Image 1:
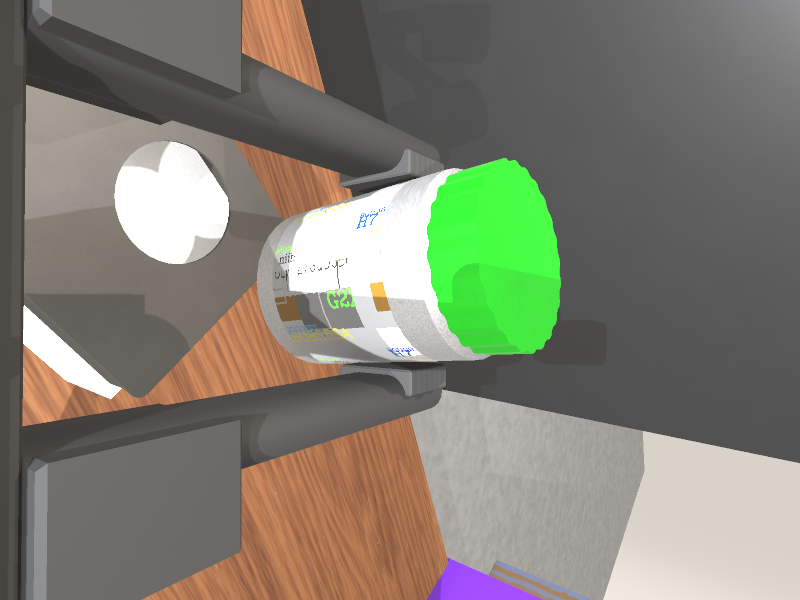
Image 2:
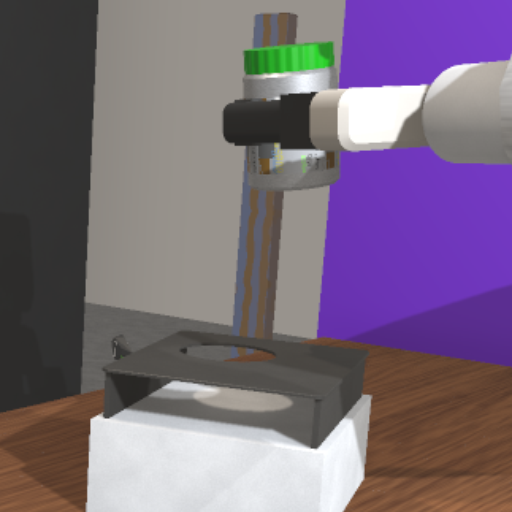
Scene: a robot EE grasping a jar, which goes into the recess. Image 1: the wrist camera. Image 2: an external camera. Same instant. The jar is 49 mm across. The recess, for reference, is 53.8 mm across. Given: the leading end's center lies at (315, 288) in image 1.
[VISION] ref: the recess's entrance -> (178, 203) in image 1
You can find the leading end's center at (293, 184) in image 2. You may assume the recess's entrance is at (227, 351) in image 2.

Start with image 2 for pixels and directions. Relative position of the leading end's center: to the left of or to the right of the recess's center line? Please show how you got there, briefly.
Leading end at (293, 184), recess at (227, 351)
Gap along the axis ≈ 92.7 mm
Pushed straight in, it lands at (280, 350)
Its miss has a component of 52.9 px to the right
Scale that way ≈ 1.83 px/mm
Offset = 52.9 / 1.83 = 28.9 mm
Answer: right
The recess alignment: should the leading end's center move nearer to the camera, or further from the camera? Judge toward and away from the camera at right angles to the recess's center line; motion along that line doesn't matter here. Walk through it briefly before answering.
Image 2: leading end at (293, 184), recess at (227, 351)
Image 1: leading end at (315, 288), recess at (178, 203)
Let g be the gap along the axis, d the offset away from image 2's camera, and s the offset to the right in image 2
s ≈ 29.0 mm
In image 2 it looks 93.8 mm out along the axis: 0.98 g + 0.18 d = 93.8
In image 1 it looks 31.0 mm across the axis (down is positive): 0.73 d + 0.68 s = 31.0
Solving: g = 92.9 mm, d = 15.5 mm
Answer: nearer
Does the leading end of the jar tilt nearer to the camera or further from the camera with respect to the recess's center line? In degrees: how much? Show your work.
If it were straight, the jar would be seen about 88° from end-on
It's seen about 81° from end-on
Its tail end leans 88 - 81 = 7° nearer to the camera, so its leading end points further from the camera
Answer: further, 7°
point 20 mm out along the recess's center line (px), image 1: (203, 201)
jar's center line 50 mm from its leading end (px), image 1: (443, 268)
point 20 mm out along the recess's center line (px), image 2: (230, 316)
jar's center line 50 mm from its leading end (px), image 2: (290, 90)
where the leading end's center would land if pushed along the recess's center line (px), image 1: (168, 276)
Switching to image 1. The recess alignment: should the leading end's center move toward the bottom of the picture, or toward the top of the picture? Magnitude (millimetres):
up, 32.1 mm
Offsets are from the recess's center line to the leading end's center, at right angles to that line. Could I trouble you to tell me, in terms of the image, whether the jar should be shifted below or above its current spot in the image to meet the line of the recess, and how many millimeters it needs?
Above, 32.1 mm
